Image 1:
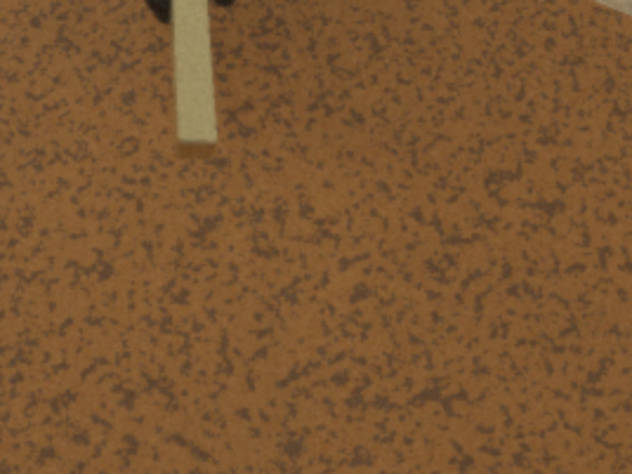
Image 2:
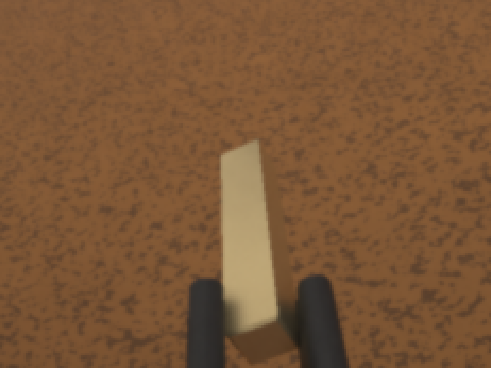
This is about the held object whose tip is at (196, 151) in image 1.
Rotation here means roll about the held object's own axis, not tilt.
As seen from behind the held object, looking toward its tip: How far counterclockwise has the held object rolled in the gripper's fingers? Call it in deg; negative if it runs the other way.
28
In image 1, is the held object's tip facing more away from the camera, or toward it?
toward
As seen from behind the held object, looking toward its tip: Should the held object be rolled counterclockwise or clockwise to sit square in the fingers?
clockwise
